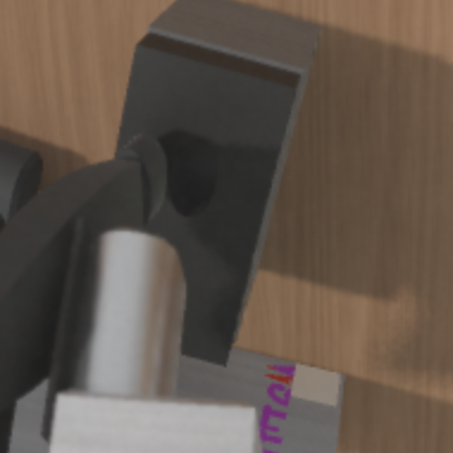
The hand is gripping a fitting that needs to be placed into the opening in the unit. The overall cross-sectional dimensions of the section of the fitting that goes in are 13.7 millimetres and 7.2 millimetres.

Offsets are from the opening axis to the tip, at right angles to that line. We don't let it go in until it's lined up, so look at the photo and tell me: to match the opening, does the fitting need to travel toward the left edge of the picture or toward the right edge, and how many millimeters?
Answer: Toward the right edge, 6.0 mm
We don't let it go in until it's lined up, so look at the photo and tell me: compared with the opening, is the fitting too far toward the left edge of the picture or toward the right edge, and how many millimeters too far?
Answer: Toward the left edge, 6.0 mm
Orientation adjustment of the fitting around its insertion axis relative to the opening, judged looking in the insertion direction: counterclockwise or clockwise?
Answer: clockwise
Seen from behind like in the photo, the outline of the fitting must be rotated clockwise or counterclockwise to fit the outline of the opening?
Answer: clockwise
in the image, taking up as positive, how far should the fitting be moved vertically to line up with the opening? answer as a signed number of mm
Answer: -2.8 mm
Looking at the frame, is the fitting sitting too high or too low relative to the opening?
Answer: Too high
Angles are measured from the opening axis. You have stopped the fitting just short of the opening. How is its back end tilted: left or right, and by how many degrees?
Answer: Left, 6°
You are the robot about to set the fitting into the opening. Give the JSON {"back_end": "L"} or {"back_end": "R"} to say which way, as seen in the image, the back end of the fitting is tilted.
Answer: {"back_end": "L"}
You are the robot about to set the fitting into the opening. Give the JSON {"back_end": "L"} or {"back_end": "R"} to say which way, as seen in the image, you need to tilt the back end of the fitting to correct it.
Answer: {"back_end": "R"}
